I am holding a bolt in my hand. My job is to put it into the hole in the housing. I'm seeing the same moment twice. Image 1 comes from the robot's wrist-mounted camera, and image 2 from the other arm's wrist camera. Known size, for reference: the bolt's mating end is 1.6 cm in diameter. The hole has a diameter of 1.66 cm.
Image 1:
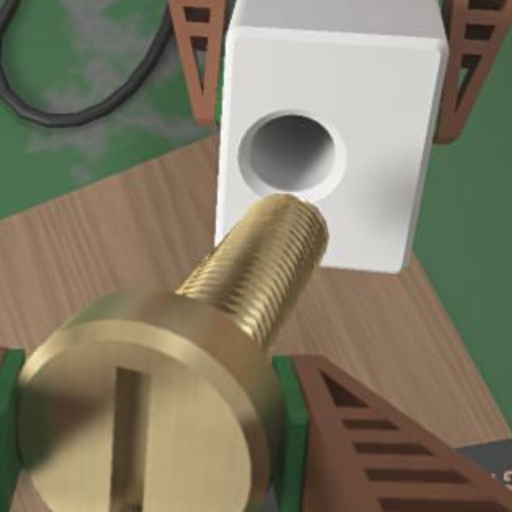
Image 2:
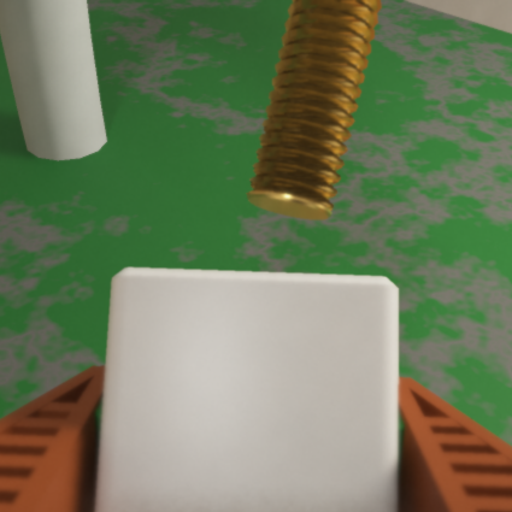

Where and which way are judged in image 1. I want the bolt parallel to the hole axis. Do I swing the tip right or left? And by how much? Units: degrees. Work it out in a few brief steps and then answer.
Tip at x=285, y=234
50 mm back along its center line: x=201, y=352
If it were straight, that would be at x=266, y=426
The difference has a component of 70.6 px left
At about 7.51 px/mm, that's 70.6 / 7.51 = 9.4 mm
Its back end leans asin(9.4 / 50) = 11° that way, so its tip points right
Final answer: left, 11 degrees

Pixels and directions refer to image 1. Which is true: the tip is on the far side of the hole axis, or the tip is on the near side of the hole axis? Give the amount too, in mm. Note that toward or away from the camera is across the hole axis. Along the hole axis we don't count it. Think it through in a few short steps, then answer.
Image 1: tip at x=285, y=234, hole at x=291, y=159
Image 2: tip at x=288, y=208, hole at x=287, y=314
Let g be the gap along the axis, d the offset away from image 1's camera, and s the offset to the right in image 1
s ≈ 0.2 mm
In image 1 it looks 13.2 mm out along the axis: 0.45 g + 0.89 d = 13.2
In image 2 it looks 18.7 mm out along the axis: 0.97 g - 0.24 d + 0.01 s = 18.7
Solving: g = 20.4 mm, d = 4.5 mm
Final answer: far side, 4.5 mm

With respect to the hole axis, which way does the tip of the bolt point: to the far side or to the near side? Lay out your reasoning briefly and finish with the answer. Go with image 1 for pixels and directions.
Tip at x=285, y=234
50 mm back along its center line: x=201, y=352
If it were straight, that would be at x=266, y=426
The difference has a component of 57.2 px to the near side
At about 5.7 px/mm, that's 57.2 / 5.7 = 10.0 mm
Its back end leans asin(10.0 / 50) = 12° that way, so its tip points to the far side
Final answer: far side
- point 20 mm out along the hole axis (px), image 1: x=286, y=211
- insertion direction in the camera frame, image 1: [0.17, -0.56, 0.81]
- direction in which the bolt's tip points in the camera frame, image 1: [0.35, -0.36, 0.87]
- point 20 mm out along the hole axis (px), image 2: x=291, y=200
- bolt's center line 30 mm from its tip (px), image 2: x=326, y=42
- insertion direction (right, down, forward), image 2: [-0.04, 0.98, -0.17]
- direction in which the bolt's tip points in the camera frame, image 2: [-0.22, 0.97, 0.04]
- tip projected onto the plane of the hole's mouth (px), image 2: x=284, y=320
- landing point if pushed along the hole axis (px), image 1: x=290, y=180

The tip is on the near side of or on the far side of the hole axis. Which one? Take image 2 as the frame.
far side

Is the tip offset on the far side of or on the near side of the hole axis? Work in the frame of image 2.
far side
